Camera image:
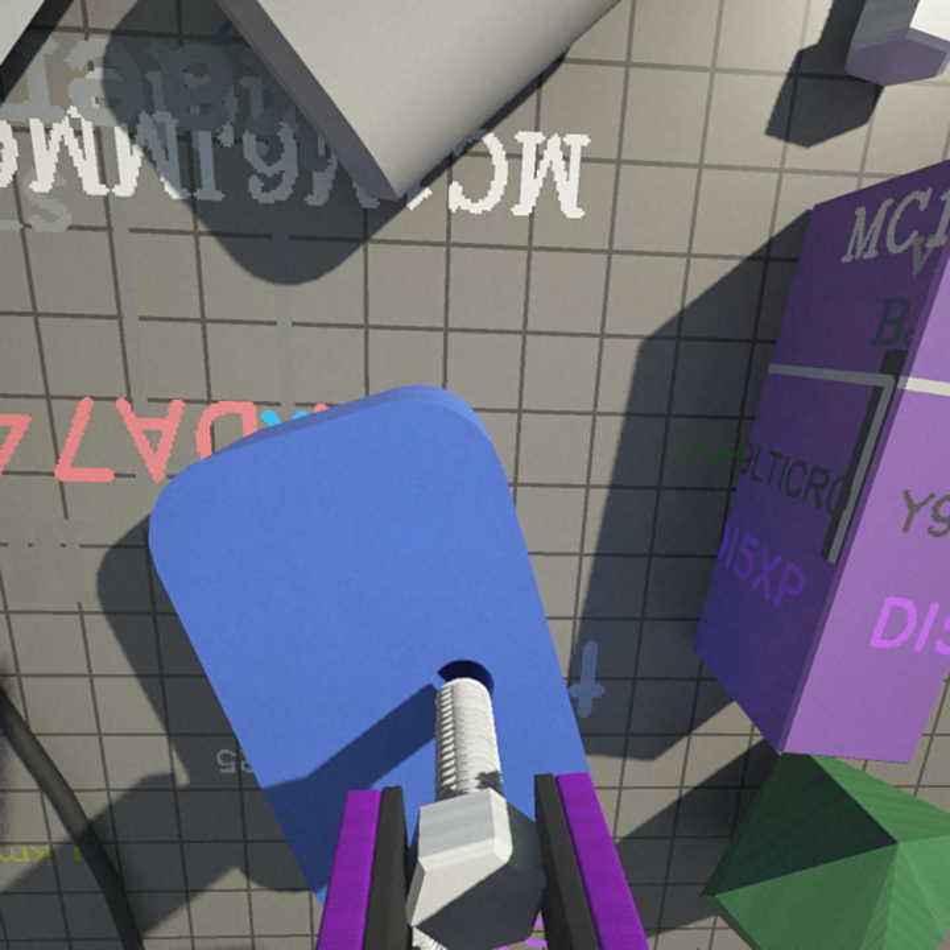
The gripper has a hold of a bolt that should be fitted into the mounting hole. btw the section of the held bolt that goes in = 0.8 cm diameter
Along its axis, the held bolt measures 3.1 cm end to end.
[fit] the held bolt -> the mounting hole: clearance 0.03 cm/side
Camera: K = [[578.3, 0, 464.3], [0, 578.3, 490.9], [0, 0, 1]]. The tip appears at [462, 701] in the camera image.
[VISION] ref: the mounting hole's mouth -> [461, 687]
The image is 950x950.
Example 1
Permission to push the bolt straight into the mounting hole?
Yes. It's lined up and straight, so slide it straight in.
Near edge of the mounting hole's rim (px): [459, 662]
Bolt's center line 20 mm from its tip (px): [470, 814]
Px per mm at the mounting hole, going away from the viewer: 5.9
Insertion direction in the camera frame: [-0.05, -0.27, 0.96]
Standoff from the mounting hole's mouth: 3 mm
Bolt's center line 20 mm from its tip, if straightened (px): [470, 814]
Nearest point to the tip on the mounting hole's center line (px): [462, 701]
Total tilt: 0.0°
